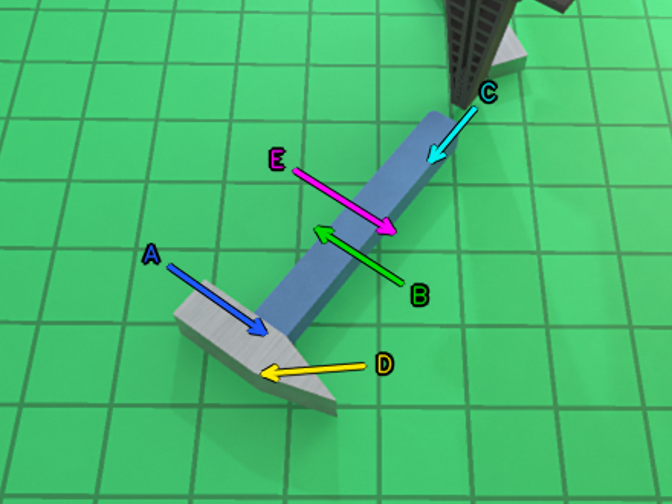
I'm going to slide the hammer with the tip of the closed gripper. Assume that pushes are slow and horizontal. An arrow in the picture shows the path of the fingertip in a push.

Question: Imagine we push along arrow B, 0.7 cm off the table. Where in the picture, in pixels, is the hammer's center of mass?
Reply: [261, 332]

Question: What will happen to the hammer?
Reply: It slides, and turns counterclockwise by about 25° (seen from above).
